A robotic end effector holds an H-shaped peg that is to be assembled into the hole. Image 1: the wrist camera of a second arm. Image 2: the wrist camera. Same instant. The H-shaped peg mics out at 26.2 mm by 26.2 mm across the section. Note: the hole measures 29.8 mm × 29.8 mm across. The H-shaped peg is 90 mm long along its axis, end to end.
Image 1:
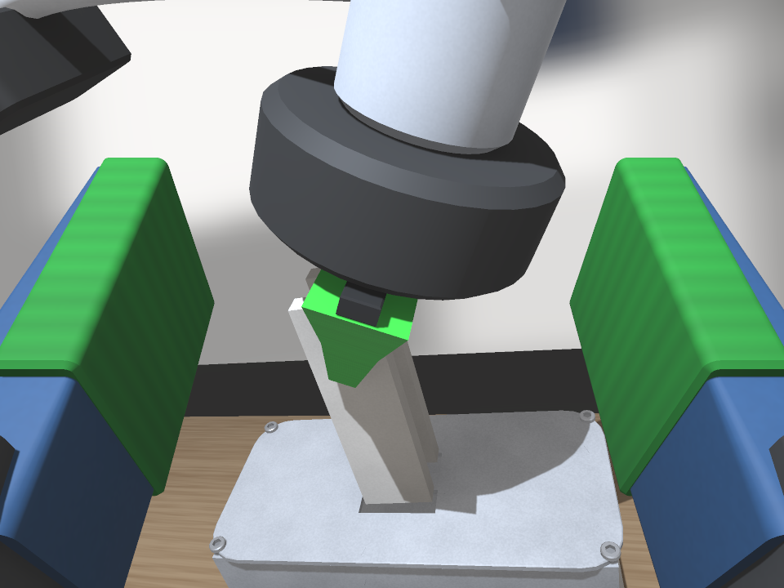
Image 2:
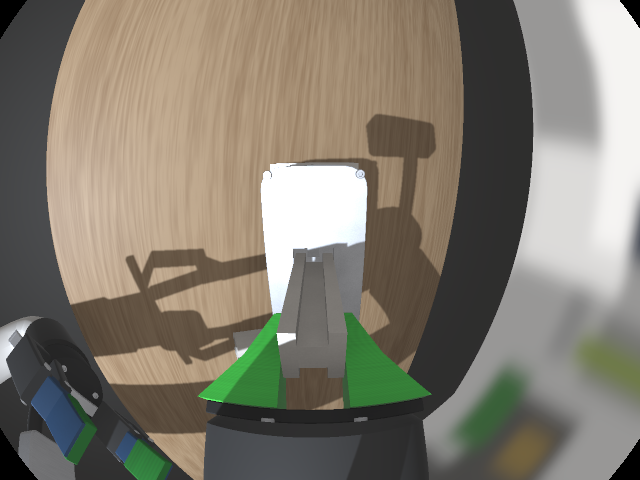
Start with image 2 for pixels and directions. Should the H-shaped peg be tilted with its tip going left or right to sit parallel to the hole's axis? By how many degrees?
0 degrees
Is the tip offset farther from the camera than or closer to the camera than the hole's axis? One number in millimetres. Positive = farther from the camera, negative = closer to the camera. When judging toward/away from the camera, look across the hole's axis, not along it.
1
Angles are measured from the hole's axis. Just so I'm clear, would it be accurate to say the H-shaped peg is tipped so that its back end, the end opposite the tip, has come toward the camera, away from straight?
Yes
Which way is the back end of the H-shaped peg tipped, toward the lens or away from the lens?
Toward the lens
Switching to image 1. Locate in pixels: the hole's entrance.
(401, 481)
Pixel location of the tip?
(403, 475)
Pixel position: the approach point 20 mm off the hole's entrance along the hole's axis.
(392, 445)
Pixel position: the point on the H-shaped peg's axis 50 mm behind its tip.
(370, 379)
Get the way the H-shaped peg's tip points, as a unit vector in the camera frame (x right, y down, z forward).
[0.24, 0.84, 0.49]
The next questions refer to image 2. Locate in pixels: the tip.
(314, 269)
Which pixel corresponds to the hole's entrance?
(313, 266)
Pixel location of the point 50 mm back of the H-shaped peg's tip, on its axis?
(313, 306)
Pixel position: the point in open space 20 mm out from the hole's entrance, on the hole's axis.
(313, 279)
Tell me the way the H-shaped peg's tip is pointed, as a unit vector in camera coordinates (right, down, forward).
[-0.03, -0.25, 0.97]
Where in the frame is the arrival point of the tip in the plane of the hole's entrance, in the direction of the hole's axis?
(314, 268)
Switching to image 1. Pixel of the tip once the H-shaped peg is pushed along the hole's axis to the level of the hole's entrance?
(404, 480)
